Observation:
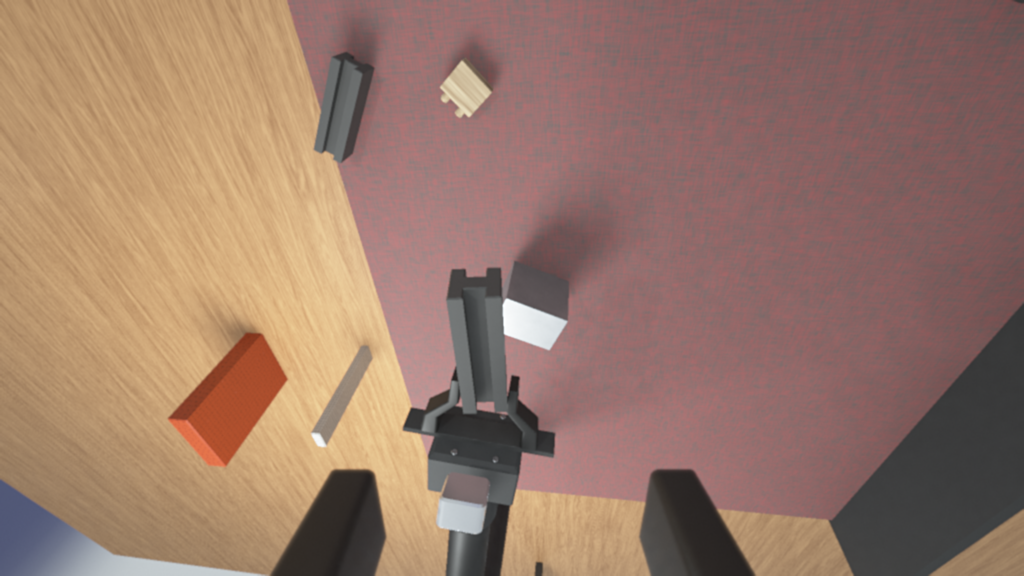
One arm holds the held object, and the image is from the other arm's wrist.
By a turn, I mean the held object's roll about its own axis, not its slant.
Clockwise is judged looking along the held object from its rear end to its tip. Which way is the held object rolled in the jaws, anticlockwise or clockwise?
clockwise
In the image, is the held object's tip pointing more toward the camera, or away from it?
toward
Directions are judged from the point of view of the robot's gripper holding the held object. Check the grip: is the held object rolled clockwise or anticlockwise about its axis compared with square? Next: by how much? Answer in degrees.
8.9 deg clockwise
